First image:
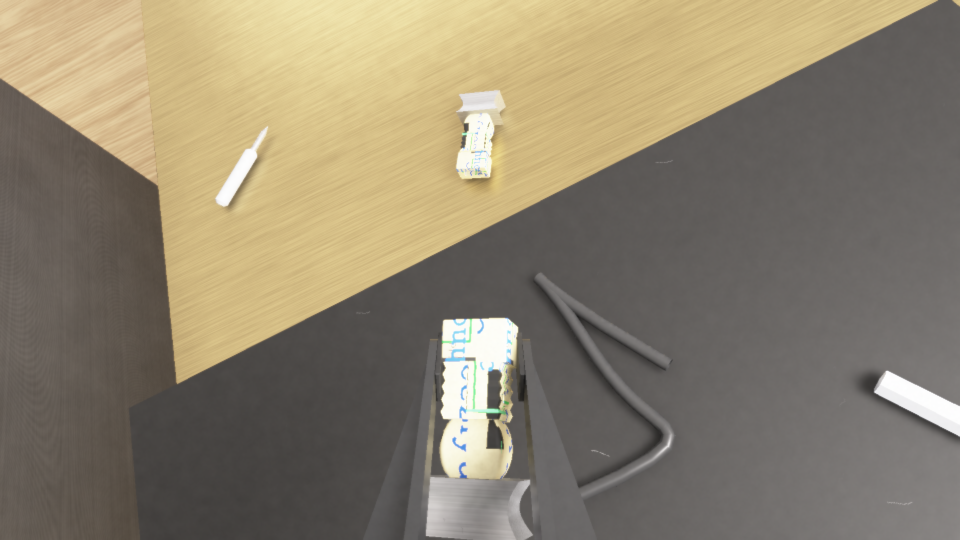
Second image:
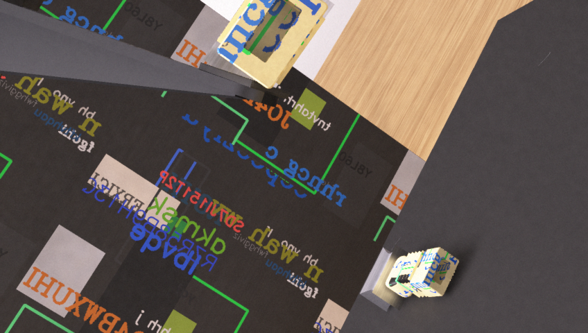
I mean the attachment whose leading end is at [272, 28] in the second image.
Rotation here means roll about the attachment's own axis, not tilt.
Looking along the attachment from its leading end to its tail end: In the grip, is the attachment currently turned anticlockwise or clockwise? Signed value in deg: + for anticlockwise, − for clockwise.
-17
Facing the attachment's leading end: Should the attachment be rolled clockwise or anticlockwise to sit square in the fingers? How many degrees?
17° anticlockwise
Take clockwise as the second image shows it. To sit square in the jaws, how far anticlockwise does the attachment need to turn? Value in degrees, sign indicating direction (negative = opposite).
17
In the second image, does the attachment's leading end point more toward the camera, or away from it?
Toward
